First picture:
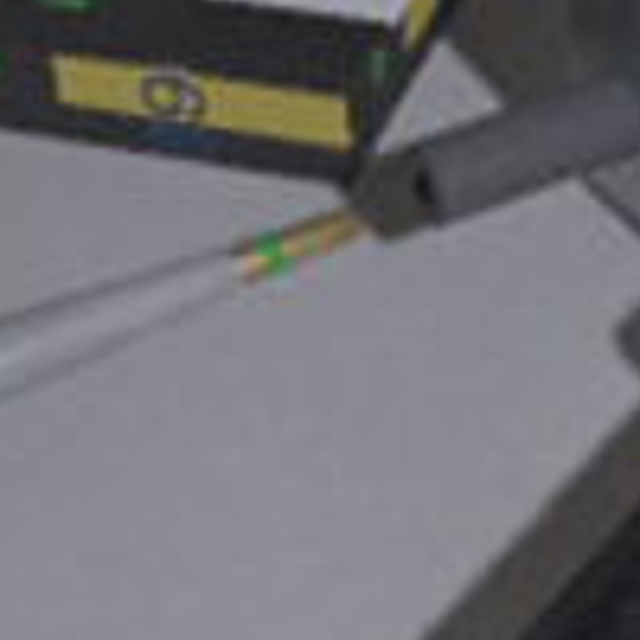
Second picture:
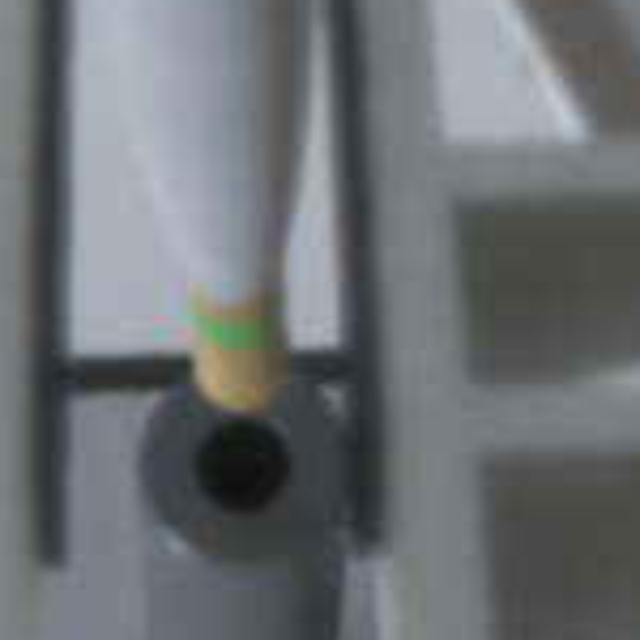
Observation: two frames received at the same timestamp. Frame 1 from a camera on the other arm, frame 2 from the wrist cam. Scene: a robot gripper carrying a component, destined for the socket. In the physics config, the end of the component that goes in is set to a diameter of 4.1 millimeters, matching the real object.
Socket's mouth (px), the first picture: [421, 187]
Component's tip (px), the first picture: [355, 221]
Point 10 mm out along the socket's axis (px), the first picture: [338, 217]
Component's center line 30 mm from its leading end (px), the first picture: [96, 322]
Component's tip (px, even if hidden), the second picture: [244, 376]
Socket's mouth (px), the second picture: [244, 463]
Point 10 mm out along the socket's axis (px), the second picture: [244, 389]
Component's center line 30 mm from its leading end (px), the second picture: [220, 105]
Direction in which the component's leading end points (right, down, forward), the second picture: [-0.01, 0.52, 0.86]
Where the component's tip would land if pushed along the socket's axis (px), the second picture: [244, 435]
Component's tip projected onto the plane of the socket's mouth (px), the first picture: [421, 196]
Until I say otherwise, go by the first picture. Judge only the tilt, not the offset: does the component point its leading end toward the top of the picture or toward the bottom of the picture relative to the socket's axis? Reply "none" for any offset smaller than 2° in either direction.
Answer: none
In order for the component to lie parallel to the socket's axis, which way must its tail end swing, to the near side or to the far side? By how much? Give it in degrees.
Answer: Far side, 1.5°
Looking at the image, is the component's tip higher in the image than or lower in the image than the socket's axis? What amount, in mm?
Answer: Lower, 1 mm
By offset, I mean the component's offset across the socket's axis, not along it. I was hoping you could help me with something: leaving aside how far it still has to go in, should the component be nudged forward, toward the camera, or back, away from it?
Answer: forward
